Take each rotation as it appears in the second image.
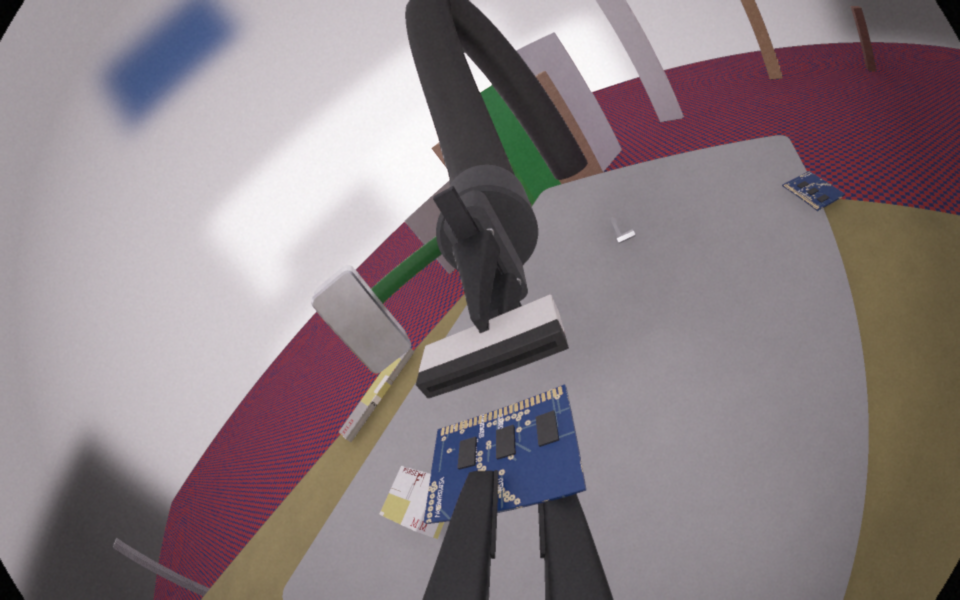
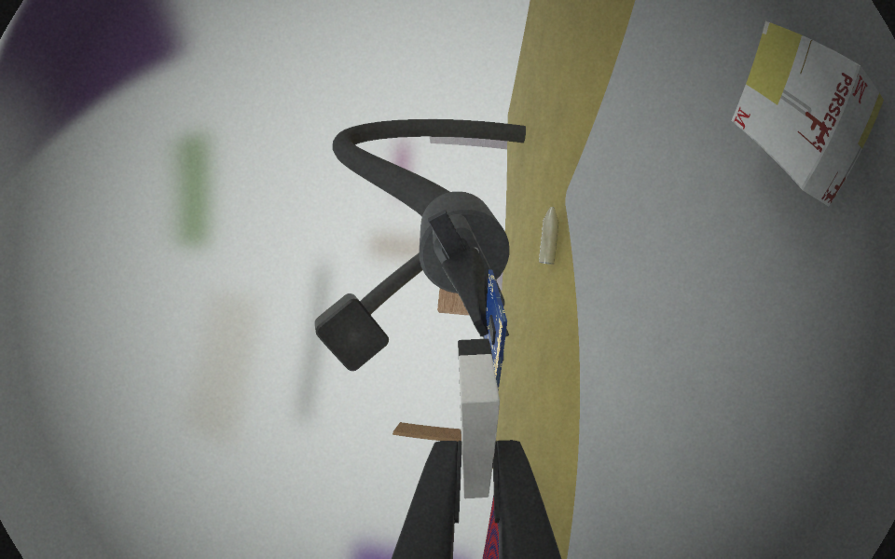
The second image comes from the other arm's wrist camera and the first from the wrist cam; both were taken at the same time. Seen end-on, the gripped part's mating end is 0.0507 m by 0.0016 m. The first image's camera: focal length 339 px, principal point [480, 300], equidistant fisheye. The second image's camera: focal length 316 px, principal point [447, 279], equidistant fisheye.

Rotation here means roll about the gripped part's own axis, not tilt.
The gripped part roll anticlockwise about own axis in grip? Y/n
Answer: no
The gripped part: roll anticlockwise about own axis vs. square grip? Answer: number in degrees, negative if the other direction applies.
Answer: -26
